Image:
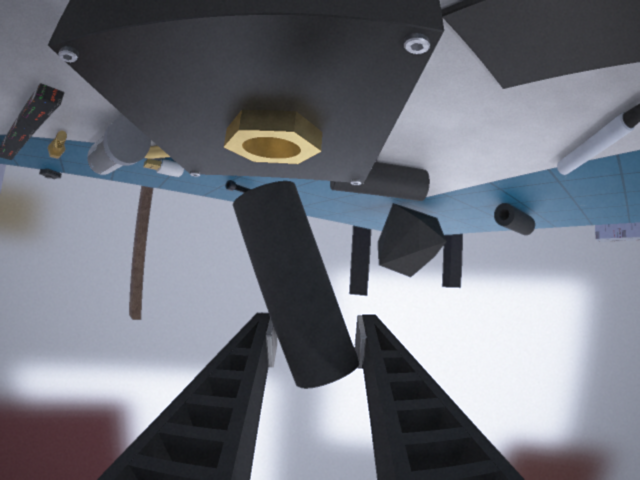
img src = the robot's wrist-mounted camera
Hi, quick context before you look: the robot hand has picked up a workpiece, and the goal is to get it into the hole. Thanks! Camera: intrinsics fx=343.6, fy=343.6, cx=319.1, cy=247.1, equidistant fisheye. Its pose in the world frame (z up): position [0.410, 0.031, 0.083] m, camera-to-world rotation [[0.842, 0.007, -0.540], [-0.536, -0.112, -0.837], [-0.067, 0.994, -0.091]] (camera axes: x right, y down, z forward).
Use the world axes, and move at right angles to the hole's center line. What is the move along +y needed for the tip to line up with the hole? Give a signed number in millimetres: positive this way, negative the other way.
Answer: -8.0

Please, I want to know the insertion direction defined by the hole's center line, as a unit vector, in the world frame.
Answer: [0.00, 0.00, -1.00]

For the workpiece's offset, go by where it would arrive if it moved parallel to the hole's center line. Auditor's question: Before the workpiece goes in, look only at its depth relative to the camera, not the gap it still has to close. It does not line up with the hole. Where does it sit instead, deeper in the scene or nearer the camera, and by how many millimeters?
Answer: Nearer the camera, 10.1 mm

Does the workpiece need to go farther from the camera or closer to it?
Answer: Farther from the camera, by 10.1 mm.

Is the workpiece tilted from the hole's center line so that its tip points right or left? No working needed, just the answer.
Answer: left

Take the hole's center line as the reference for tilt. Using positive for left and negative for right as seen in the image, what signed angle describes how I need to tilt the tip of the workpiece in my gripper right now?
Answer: -23°

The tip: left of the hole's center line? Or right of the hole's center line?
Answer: left

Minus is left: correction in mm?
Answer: 0.9 mm

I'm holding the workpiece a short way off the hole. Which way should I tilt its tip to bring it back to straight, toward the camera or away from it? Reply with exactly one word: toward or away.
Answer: toward

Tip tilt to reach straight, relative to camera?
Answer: 5° toward the camera.

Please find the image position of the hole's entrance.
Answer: [271, 148]

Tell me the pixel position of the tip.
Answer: [264, 195]

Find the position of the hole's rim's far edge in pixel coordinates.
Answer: [270, 158]

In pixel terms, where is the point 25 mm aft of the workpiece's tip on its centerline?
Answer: [287, 262]

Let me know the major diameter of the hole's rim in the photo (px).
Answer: 59

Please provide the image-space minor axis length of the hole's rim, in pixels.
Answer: 21

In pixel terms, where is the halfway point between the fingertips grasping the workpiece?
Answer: [316, 329]

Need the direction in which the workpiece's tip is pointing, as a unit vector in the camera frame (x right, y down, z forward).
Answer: [-0.34, -0.94, 0.10]

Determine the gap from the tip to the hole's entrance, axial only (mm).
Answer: 21.8

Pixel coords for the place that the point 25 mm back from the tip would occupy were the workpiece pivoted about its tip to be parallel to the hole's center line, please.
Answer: [258, 266]

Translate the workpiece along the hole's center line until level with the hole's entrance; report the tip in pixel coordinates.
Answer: [270, 138]
